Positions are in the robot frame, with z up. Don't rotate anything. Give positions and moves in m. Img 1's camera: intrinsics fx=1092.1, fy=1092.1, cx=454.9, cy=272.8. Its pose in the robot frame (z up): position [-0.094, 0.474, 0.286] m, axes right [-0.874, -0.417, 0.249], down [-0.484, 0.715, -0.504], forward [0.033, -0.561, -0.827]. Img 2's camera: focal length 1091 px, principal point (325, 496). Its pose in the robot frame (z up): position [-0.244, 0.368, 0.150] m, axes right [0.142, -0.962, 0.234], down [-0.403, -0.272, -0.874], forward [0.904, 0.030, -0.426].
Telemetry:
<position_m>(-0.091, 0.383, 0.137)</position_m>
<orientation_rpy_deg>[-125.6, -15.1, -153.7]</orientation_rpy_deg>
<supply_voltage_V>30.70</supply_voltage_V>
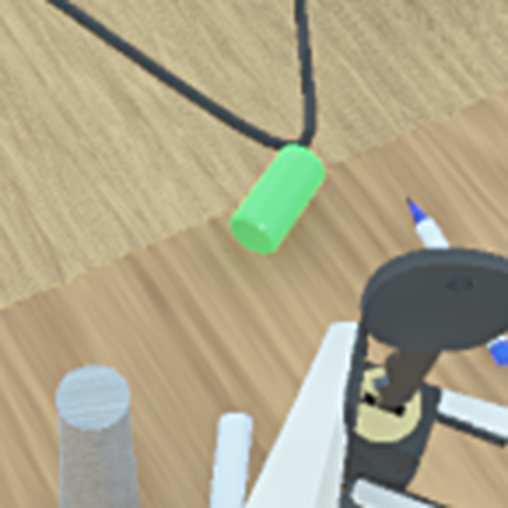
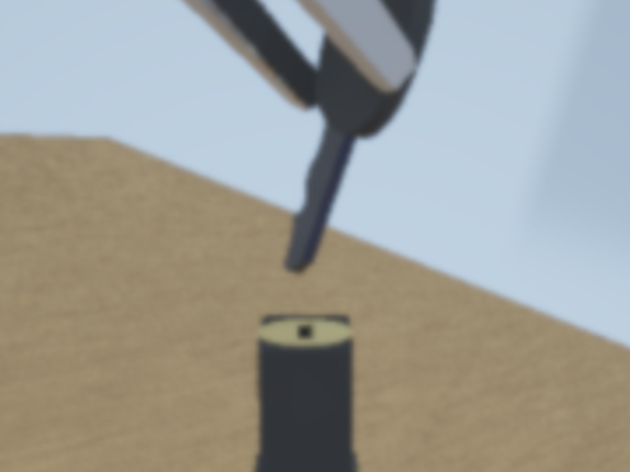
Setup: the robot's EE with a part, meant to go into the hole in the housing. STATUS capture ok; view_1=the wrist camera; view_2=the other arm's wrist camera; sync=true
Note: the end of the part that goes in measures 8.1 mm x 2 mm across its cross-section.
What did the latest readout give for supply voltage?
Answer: 30.70 V
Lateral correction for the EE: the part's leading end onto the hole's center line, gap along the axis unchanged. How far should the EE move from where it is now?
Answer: (0.000, -0.002, 0.000)
